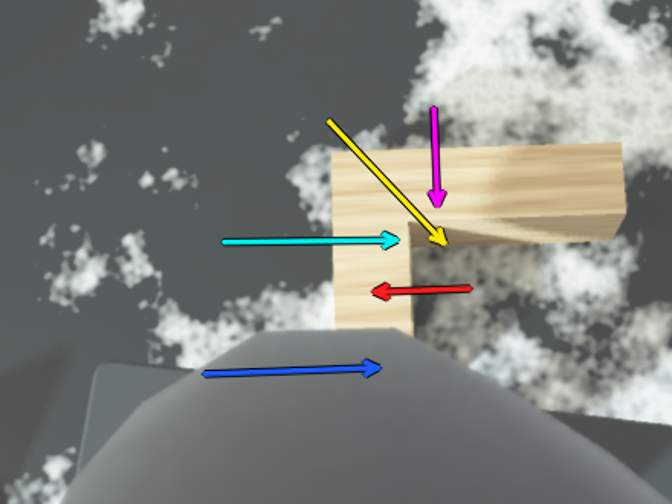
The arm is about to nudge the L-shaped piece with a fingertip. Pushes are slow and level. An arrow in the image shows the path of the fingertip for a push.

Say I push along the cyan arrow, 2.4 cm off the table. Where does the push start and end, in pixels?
From (223, 242) to (396, 240)

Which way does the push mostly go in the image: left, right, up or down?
right

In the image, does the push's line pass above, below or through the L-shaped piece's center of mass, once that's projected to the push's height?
Through it

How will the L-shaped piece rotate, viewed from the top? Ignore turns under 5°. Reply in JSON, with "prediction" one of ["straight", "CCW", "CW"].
{"prediction": "straight"}
